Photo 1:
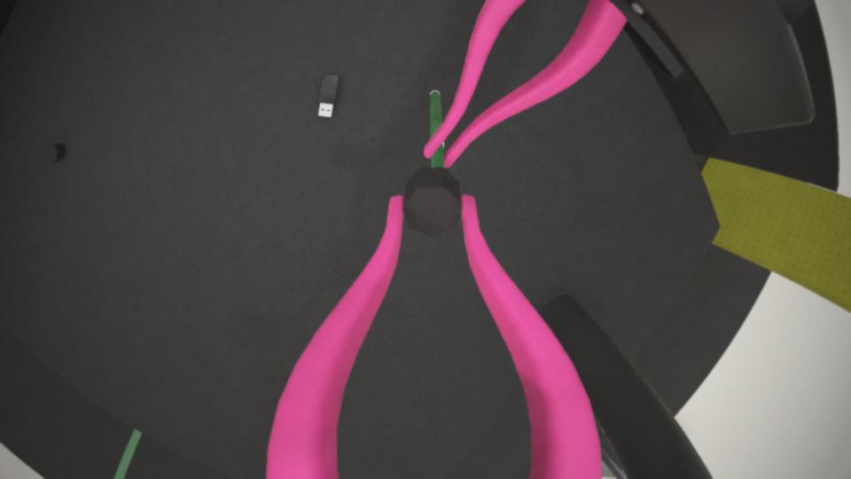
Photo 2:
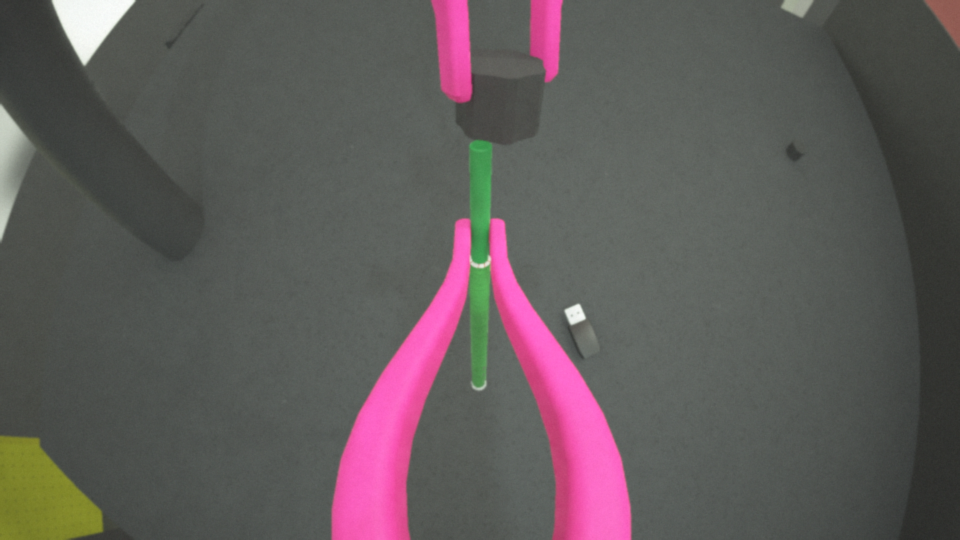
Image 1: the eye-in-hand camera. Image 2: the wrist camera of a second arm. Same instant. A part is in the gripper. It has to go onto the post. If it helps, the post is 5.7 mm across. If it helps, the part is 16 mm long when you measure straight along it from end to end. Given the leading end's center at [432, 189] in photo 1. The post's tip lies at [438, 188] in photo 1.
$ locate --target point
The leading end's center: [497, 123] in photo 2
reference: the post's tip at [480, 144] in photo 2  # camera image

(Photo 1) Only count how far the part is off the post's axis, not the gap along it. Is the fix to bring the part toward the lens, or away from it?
Away from the lens, 3.5 mm.
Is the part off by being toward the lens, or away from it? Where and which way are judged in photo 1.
Toward the lens, 3.5 mm.
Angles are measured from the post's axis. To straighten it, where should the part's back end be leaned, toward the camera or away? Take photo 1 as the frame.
It should be leaned away from the camera.
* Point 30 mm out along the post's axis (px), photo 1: [440, 236]
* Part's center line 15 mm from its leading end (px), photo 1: [432, 211]
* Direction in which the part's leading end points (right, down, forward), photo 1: [0.02, -0.59, 0.81]
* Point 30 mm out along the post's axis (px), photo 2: [481, 27]
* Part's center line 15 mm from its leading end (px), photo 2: [501, 65]
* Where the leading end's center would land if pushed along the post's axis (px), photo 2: [496, 148]
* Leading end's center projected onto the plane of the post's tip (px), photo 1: [432, 180]
